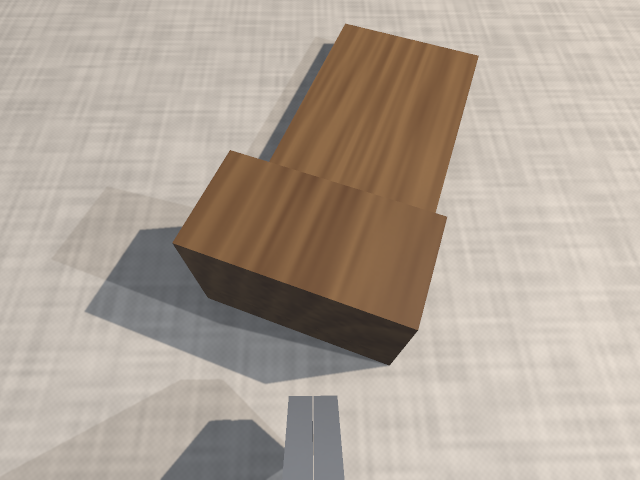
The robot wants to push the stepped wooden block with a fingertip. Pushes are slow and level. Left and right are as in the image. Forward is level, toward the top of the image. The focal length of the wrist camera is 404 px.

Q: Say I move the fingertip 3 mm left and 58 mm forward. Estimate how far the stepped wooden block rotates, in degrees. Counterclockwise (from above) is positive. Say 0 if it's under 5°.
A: -8

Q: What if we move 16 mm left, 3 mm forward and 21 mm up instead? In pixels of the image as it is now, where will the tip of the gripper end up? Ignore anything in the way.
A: (226, 403)

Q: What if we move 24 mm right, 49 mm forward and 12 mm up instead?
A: (404, 224)

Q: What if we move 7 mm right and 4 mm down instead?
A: (343, 431)
